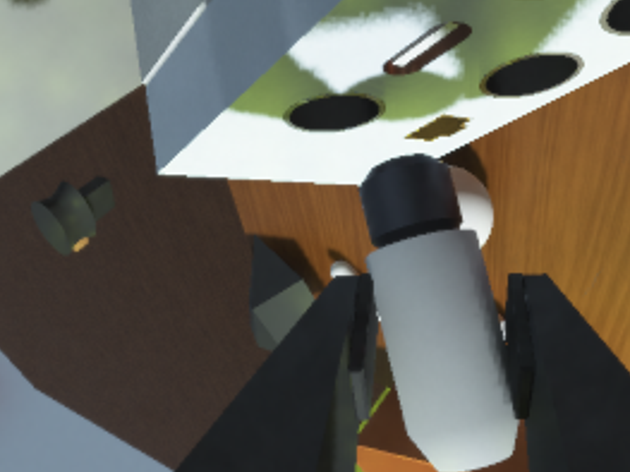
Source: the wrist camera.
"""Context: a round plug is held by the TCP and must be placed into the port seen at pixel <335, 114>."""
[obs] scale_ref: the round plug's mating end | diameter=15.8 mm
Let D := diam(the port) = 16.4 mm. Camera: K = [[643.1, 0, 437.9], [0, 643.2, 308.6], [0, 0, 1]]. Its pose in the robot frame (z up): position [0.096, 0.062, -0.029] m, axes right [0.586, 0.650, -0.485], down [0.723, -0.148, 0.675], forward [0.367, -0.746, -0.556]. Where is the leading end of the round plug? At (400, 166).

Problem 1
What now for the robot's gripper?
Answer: Tilt the round plug's rear end 5° left, pivoting on its tip. Move the round plug 9.8 mm left and 7.5 mm to the far side. Then push it straight in.
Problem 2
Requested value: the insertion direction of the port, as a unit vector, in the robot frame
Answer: [-0.78, 0.00, -0.62]
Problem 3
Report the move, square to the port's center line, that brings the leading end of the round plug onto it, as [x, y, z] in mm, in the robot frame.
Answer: [-2.0, -12.0, 2.5]
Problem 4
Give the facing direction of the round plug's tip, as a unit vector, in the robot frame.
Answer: [-0.82, -0.07, -0.57]
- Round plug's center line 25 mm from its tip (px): (437, 310)
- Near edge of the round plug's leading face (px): (400, 155)
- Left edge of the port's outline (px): (289, 120)
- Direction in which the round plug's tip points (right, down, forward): [-0.24, -0.97, 0.07]
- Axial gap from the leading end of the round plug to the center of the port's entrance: 13.3 mm
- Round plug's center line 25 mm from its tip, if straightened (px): (424, 313)
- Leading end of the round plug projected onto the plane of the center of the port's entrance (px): (388, 89)
